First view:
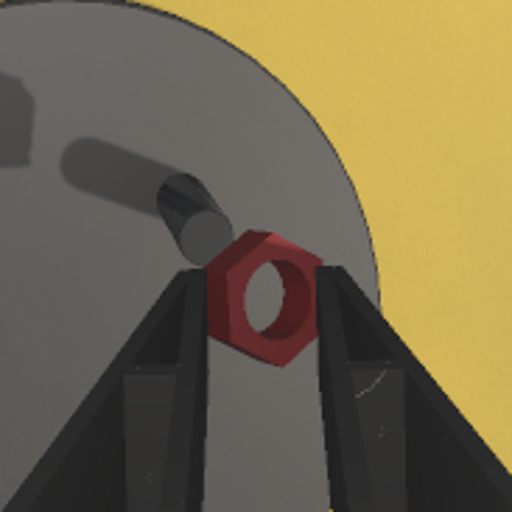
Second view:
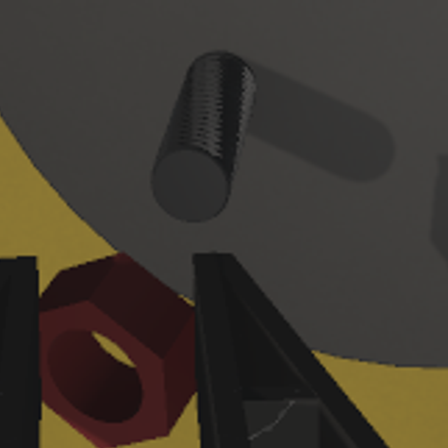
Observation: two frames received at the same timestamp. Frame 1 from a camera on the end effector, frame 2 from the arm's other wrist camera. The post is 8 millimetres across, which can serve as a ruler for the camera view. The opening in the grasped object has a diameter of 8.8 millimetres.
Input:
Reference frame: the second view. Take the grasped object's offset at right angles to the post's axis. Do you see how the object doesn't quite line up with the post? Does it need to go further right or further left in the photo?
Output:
It needs to go further right.

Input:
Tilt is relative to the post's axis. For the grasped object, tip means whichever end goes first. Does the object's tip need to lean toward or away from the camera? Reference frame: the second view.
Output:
It needs to lean away from the camera.

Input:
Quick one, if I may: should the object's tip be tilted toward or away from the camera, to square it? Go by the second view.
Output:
Away

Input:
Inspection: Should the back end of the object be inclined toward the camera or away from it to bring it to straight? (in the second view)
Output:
The back end should be inclined 14° toward the camera.

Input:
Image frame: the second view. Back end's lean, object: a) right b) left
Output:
b

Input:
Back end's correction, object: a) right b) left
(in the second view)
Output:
a

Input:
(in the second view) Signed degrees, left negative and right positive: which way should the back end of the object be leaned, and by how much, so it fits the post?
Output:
+13°
